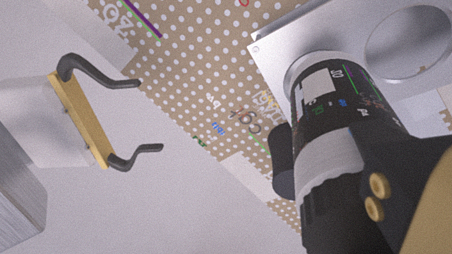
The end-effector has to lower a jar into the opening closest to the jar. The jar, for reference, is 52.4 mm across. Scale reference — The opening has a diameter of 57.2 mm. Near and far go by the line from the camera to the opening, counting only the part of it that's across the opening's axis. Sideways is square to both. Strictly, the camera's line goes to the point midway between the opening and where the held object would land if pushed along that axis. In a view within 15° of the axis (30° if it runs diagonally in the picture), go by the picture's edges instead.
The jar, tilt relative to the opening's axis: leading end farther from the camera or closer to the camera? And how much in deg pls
closer, 1.1°
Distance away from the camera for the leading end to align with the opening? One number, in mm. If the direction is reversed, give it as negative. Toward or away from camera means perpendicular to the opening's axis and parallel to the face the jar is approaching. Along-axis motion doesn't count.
12.5
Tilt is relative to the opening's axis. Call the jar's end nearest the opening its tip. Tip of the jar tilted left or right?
Right
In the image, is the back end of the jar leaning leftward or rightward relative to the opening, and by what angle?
Leftward, 1.9°
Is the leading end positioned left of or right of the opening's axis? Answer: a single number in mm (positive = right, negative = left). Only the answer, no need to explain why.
4.9
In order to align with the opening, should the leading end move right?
no
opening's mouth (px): (318, 83)
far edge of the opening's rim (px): (328, 109)
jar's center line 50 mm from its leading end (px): (339, 124)
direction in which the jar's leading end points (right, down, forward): [0.19, -0.57, 0.80]
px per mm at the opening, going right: 1.2
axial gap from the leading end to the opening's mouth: 28.9 mm
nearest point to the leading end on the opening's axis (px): (324, 99)
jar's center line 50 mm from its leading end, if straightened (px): (341, 122)
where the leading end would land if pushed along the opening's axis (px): (319, 69)
